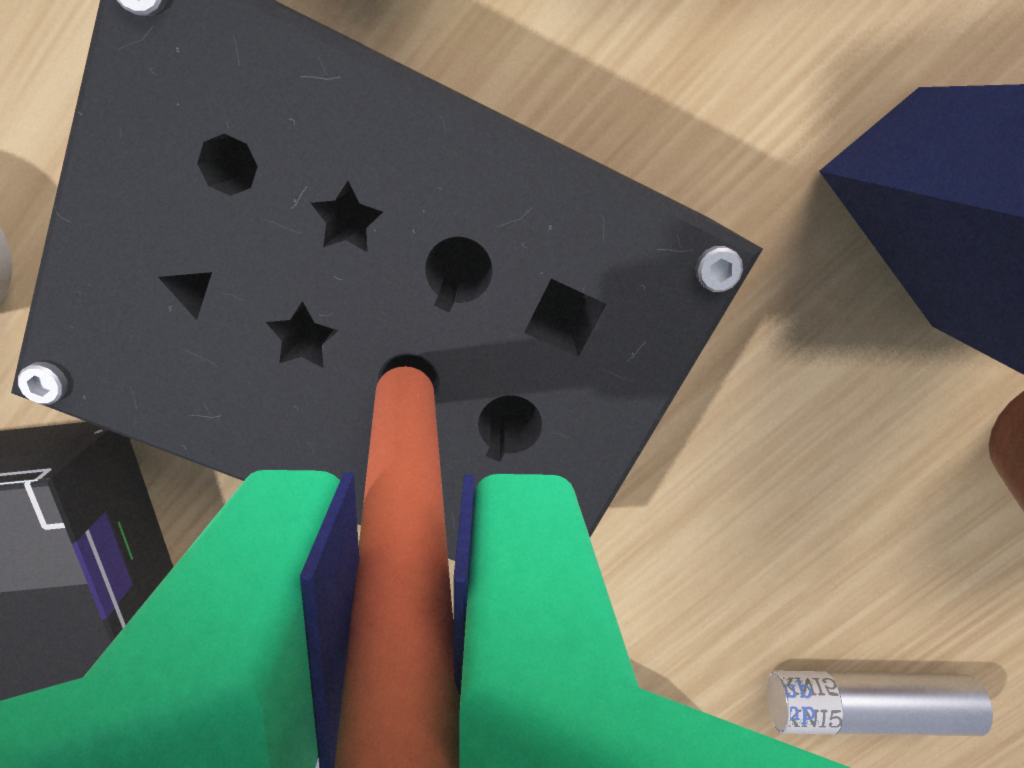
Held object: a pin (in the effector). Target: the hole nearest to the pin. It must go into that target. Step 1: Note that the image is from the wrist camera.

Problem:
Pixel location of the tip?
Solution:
(404, 393)
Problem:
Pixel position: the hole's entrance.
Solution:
(408, 382)
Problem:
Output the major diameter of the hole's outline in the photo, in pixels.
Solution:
57 px
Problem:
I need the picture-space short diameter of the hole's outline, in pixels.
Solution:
52 px
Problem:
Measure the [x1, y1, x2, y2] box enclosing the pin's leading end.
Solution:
[375, 366, 433, 419]
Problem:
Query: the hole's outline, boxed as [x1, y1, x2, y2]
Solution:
[380, 355, 437, 408]
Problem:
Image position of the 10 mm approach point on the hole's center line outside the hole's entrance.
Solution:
(400, 406)
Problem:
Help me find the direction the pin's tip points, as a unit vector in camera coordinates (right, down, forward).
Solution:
[-0.13, -0.38, 0.92]
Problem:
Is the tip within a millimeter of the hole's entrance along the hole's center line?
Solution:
No
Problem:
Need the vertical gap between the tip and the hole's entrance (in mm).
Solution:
5.0 mm
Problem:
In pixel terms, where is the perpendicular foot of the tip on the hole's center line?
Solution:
(404, 394)
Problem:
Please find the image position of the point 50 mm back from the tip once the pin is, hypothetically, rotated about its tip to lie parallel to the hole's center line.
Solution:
(335, 603)
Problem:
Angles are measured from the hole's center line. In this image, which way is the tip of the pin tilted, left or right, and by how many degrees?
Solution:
Left, 7 degrees
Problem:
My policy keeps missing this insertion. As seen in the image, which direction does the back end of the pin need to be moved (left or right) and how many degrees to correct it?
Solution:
Left, 7 degrees
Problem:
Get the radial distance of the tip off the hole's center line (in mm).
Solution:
0.1 mm
